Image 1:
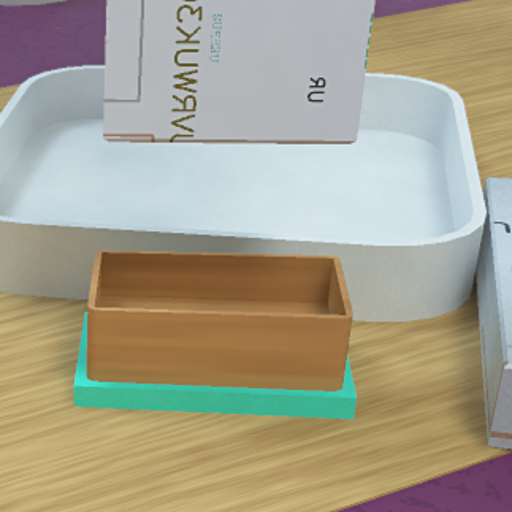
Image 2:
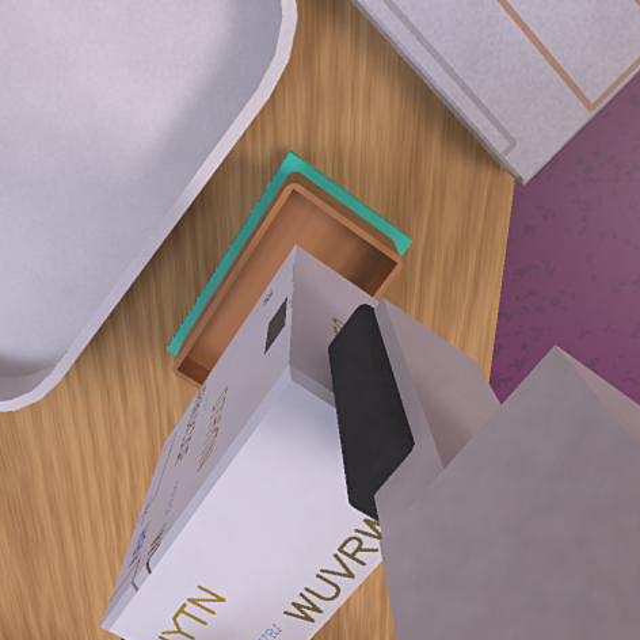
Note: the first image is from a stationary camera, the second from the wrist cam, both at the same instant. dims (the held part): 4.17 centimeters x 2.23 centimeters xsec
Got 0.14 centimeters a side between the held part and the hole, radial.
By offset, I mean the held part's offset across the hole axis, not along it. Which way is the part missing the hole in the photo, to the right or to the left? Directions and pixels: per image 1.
It's missing it to the left.
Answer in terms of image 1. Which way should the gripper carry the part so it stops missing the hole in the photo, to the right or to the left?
It should carry it to the right.
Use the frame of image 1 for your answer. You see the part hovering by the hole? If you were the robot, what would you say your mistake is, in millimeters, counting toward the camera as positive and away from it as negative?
+1.1 mm
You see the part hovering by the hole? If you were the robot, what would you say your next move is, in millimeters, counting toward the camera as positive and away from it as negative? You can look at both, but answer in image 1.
-1.1 mm
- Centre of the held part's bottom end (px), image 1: (225, 124)
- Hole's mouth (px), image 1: (217, 281)
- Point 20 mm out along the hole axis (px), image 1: (225, 180)
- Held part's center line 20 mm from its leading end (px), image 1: (234, 7)
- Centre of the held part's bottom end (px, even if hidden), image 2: (281, 381)
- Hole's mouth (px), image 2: (283, 318)
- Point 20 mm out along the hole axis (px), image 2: (280, 353)
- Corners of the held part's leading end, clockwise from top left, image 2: (297, 251), (399, 321), (268, 491), (173, 436)
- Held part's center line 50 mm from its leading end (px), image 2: (269, 544)
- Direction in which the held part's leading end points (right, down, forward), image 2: [0.03, -0.50, 0.86]
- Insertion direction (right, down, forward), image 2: [0.03, -0.50, 0.86]
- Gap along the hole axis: 30.8 mm
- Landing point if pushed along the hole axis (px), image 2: (285, 324)
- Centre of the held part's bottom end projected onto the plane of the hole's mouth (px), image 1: (213, 284)
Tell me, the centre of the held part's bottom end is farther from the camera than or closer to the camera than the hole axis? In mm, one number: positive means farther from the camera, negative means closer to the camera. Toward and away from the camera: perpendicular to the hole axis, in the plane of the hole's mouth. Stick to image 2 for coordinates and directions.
1.1
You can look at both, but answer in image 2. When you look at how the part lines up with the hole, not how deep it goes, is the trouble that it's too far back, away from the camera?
Yes
